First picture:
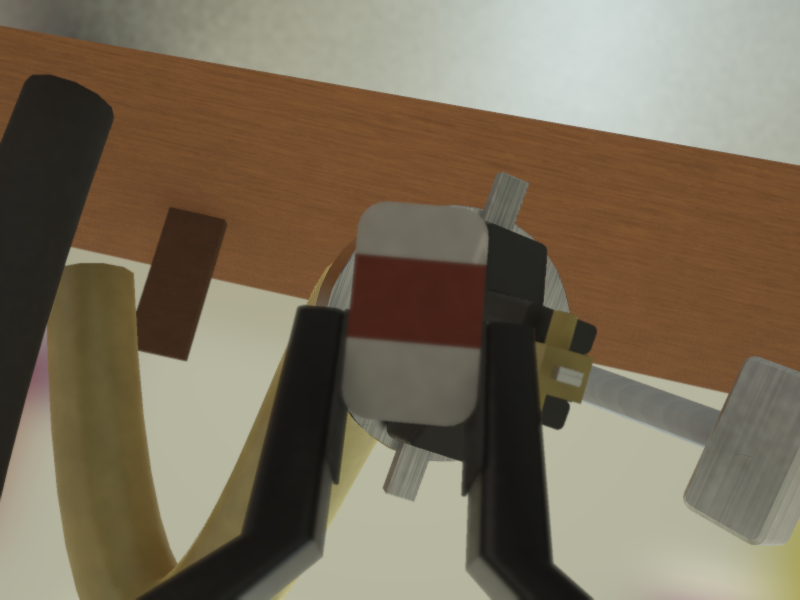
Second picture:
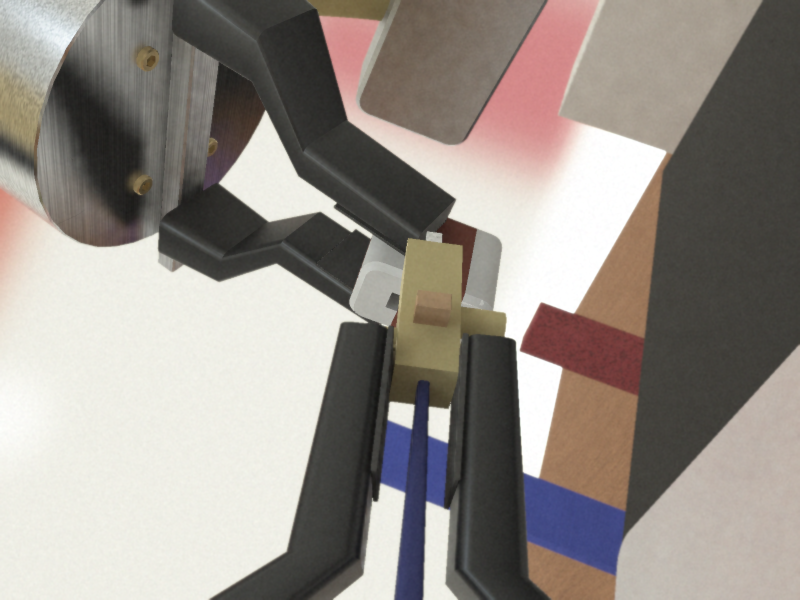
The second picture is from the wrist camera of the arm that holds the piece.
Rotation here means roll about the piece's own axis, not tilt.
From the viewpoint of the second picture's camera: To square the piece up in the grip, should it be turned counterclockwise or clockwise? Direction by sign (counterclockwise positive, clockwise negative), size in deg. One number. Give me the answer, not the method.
4
